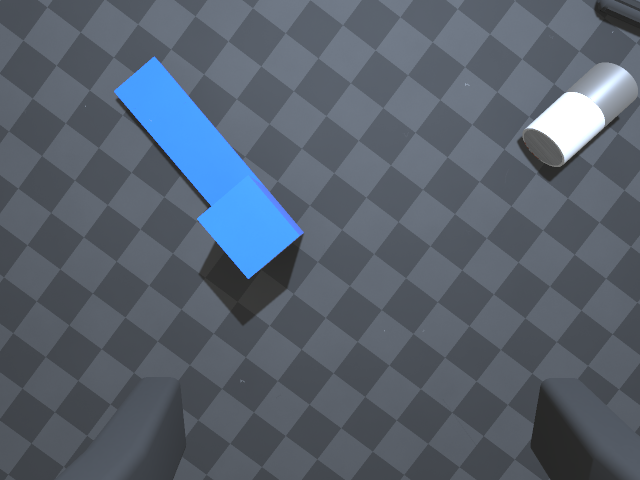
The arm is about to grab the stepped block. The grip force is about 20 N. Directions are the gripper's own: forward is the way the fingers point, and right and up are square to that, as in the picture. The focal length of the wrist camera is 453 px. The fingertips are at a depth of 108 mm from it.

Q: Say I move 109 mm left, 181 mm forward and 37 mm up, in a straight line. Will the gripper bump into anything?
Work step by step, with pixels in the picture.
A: Path of the gripper's tip: (359, 415) to (152, 161)
Height above the table: 202 mm to 37 mm
After 163 mm, a finger hits the stepped block at (262, 210).
Answer: Yes

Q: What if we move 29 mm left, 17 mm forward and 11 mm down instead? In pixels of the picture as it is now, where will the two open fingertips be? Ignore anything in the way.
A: (100, 409) and (400, 410)

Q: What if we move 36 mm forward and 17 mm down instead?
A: (219, 384) and (477, 384)

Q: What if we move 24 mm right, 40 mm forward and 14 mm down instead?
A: (294, 373) and (548, 373)
